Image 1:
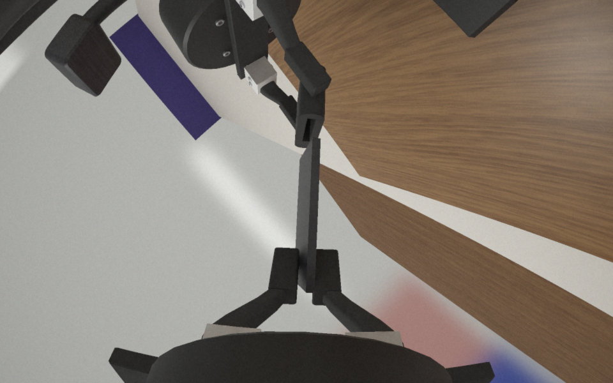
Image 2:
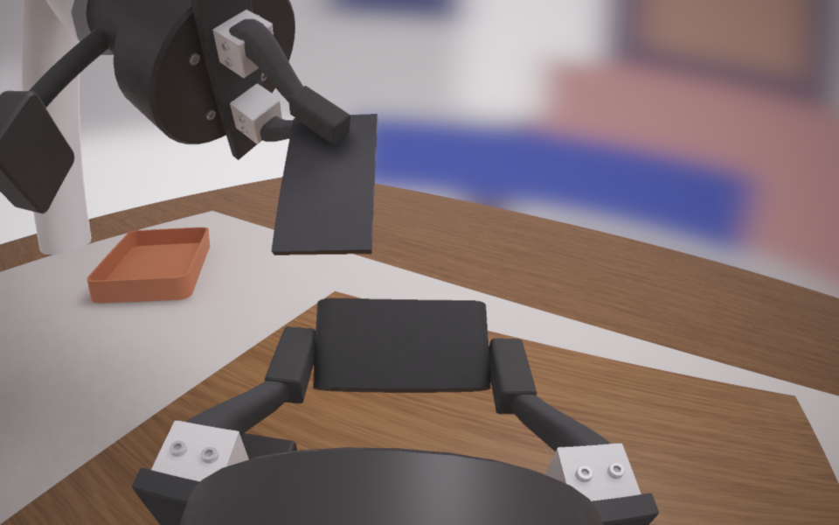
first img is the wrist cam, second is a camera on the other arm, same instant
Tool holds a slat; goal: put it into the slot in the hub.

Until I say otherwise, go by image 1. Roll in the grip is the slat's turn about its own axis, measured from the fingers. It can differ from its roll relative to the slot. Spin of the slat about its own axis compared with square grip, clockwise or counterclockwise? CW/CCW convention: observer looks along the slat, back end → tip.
Clockwise

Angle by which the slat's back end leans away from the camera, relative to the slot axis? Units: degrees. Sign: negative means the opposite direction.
0

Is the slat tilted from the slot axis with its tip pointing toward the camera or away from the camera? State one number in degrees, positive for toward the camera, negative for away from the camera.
0

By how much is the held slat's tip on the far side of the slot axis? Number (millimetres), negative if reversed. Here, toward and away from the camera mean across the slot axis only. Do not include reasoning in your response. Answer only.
-22.7

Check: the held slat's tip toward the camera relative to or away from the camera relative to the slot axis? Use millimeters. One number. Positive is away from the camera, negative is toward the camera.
-22.7

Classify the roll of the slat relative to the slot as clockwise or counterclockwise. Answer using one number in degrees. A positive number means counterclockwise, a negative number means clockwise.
-5
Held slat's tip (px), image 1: [309, 149]
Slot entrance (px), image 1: [308, 131]
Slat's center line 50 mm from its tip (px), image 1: [303, 268]
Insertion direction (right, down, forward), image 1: [0.04, -0.99, 0.16]
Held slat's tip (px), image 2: [320, 253]
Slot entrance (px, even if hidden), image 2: [389, 304]
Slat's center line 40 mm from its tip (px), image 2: [330, 153]
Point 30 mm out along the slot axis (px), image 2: [391, 219]
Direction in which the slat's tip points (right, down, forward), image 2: [0.01, 0.92, -0.39]
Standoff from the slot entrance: 16.6 mm
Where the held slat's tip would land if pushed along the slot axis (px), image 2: [317, 302]
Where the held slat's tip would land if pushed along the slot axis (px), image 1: [310, 114]
